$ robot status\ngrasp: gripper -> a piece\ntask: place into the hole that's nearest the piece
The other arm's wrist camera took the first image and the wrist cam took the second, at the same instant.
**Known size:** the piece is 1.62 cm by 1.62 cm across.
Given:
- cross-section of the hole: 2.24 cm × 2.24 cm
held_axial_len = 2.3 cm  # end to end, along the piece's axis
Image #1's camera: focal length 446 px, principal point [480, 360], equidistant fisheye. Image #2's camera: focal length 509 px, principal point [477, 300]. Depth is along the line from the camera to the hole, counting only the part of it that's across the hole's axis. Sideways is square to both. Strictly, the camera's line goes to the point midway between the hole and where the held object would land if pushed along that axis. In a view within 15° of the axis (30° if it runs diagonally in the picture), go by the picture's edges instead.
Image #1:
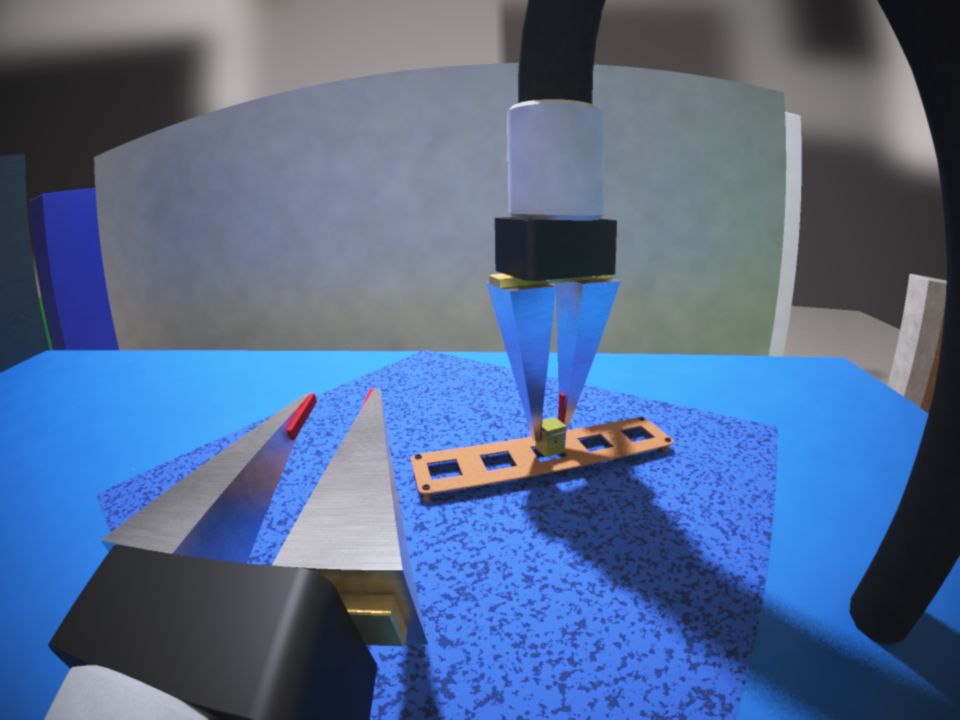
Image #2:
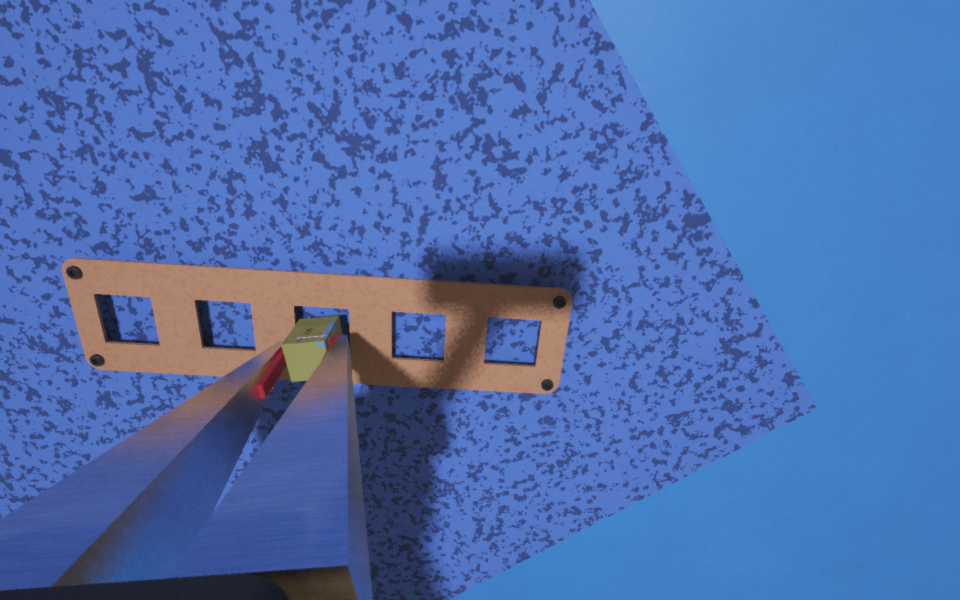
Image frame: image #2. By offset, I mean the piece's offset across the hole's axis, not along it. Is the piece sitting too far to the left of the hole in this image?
No
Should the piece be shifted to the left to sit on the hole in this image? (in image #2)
Yes
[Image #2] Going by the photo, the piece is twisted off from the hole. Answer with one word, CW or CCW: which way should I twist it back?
CW
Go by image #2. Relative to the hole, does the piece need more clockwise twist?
Yes.
